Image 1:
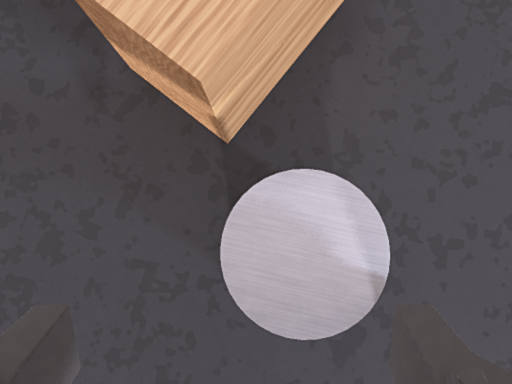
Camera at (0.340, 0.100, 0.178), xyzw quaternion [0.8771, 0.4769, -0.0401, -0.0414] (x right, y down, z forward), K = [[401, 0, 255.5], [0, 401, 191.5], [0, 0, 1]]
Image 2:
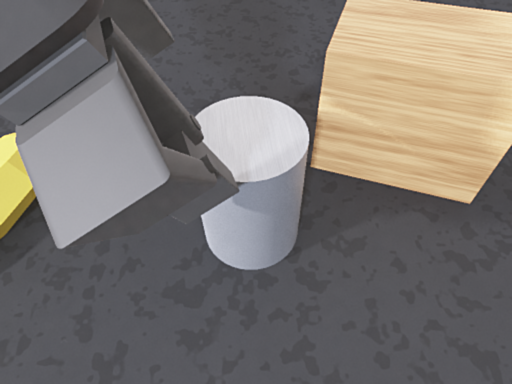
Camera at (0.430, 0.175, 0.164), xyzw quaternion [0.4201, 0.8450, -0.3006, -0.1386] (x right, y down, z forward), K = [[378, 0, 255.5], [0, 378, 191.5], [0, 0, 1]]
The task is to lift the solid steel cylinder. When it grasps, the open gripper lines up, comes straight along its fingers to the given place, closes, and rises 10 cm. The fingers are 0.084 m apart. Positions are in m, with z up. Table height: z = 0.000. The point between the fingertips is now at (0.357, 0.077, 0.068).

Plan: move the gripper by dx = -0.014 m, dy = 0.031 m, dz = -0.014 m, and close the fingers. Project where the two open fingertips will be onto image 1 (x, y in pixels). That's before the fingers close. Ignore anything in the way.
(159, 232) and (435, 231)

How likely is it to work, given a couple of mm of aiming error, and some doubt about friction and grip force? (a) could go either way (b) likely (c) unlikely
b
